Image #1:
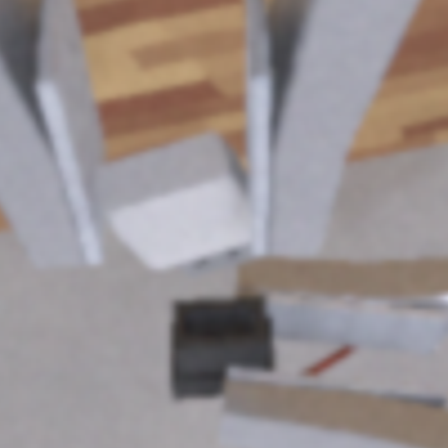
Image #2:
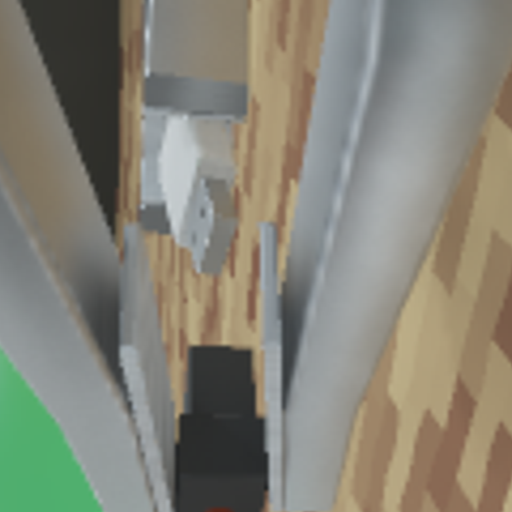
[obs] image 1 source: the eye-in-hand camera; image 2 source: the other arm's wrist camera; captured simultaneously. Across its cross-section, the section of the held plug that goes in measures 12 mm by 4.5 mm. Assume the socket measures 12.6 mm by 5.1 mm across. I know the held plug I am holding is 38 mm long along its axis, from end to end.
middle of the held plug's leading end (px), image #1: (221, 255)
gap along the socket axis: 0.0270 m
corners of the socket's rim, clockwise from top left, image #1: (184, 310), (253, 306), (255, 332), (184, 337)
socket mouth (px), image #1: (219, 321)
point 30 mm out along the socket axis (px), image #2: (214, 239)
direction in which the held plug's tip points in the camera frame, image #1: [0.10, 0.37, 0.93]
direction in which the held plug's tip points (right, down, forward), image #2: [0.27, 0.70, -0.67]

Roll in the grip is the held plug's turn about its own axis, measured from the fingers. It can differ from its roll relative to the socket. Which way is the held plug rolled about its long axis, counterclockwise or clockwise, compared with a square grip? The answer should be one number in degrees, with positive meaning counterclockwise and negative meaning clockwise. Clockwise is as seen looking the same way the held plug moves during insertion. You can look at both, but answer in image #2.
+12
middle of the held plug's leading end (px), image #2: (217, 247)
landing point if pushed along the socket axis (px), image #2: (219, 375)

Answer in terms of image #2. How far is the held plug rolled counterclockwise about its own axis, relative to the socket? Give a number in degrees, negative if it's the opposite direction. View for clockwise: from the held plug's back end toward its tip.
+11
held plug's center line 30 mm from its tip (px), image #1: (175, 192)

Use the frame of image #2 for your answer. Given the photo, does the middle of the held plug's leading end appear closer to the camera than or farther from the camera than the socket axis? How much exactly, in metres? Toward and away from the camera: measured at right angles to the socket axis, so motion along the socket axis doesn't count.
closer, 0.0012 m

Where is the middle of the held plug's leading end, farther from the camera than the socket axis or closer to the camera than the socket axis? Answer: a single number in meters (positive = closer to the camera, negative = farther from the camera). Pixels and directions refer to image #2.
+0.0012

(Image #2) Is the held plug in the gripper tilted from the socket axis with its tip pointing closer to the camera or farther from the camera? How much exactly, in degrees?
closer, 10°

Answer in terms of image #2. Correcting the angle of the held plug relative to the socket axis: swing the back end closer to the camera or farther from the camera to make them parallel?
closer
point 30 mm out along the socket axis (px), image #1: (213, 249)
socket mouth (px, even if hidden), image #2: (216, 380)
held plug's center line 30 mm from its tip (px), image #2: (190, 151)

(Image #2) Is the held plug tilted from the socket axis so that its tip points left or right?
right

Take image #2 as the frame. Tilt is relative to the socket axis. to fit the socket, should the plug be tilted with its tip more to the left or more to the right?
left
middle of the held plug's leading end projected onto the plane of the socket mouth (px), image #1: (226, 319)

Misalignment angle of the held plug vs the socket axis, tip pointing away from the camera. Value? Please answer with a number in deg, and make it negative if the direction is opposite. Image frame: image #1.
+8

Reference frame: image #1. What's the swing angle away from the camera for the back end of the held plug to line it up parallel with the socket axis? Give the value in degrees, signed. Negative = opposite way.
+8

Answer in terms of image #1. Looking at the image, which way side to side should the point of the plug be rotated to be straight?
Left

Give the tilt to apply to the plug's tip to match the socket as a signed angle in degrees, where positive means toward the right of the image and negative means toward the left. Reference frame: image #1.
-11°
